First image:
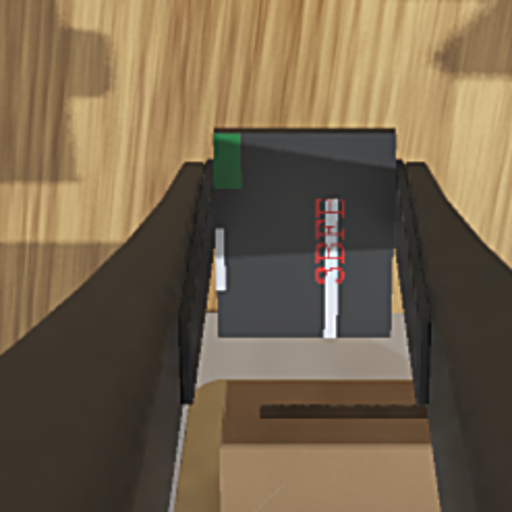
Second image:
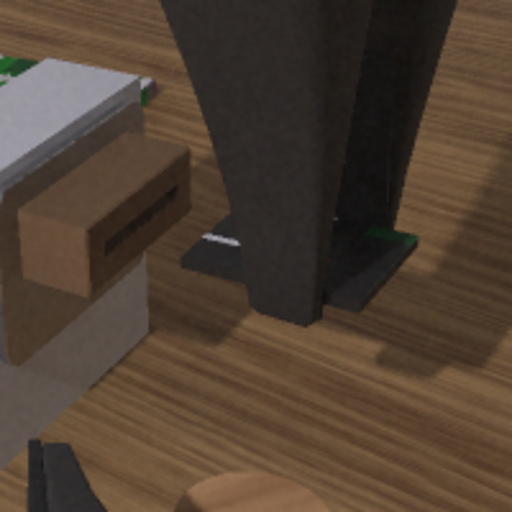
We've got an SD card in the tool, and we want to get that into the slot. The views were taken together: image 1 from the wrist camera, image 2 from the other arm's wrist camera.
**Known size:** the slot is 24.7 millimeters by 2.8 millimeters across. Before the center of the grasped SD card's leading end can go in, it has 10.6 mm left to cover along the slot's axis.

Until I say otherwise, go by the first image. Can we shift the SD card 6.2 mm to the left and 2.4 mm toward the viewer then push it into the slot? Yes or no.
No. That move goes the wrong way. Move the SD card 6.2 mm to the right and 2.4 mm toward the viewer. Then slide it straight in.
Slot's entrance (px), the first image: [348, 411]
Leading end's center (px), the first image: [304, 334]
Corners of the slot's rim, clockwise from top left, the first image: [260, 403], [435, 404], [437, 418], [259, 418]
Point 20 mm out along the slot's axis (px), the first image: [350, 287]
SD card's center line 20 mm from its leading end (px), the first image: [304, 209]
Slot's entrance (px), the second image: [142, 219]
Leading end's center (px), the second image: [213, 231]
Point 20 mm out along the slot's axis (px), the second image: [246, 247]
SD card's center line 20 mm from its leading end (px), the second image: [321, 256]
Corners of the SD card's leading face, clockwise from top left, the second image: [179, 256], [245, 198], [245, 208], [180, 267]
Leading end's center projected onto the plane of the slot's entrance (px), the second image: [160, 217]
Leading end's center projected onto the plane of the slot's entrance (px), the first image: [304, 398]
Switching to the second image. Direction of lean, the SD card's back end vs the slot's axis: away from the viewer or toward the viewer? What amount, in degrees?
1° toward
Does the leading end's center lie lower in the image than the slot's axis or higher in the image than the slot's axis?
Higher
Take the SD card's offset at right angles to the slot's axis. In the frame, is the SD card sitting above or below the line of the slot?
Above
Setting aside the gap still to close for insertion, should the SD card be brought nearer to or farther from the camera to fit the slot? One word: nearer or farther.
nearer
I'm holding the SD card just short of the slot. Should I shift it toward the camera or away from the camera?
I should shift it toward the camera.
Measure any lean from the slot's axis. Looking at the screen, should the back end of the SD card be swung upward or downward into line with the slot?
downward
